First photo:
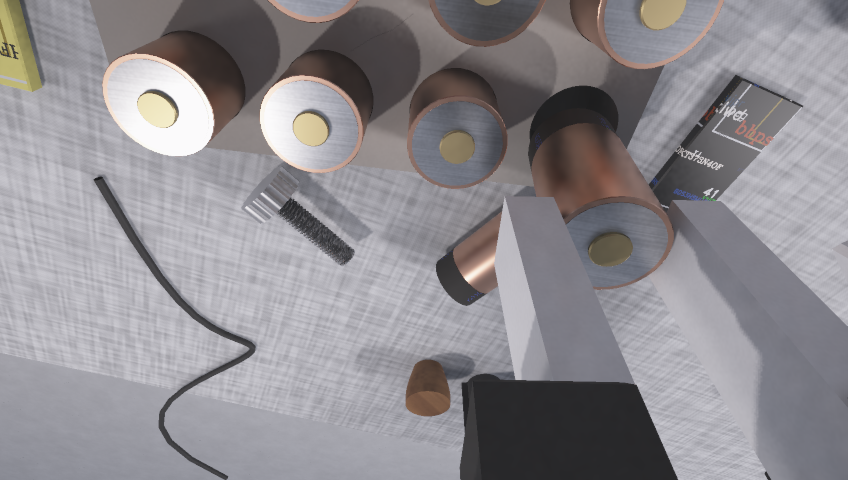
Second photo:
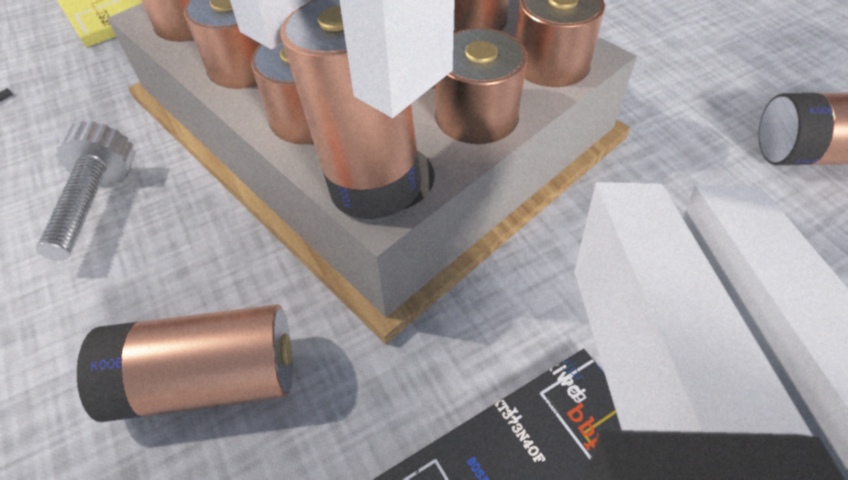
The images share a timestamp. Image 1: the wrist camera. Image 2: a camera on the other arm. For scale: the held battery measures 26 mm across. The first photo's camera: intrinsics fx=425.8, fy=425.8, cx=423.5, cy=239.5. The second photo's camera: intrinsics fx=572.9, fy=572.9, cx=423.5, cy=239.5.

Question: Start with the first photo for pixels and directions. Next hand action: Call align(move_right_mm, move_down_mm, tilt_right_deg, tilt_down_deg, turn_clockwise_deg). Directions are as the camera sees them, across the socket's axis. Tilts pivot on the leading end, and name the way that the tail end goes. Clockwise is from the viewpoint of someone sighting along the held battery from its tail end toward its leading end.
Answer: align(-0.1, -5.8, 5, 0, 0)
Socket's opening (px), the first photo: (573, 129)
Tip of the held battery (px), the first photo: (570, 148)
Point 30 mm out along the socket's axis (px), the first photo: (605, 177)
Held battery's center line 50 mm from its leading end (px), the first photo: (609, 247)
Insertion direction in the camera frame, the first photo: [0.01, -0.61, 0.79]
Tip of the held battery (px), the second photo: (375, 185)
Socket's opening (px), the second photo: (389, 176)
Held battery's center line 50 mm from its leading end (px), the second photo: (339, 20)
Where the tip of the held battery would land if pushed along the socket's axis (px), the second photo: (375, 188)
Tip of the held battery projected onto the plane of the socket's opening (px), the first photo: (569, 146)
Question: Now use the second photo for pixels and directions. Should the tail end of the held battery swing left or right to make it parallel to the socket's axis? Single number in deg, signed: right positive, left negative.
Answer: 4
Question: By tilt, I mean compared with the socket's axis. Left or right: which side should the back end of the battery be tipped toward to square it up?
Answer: Right
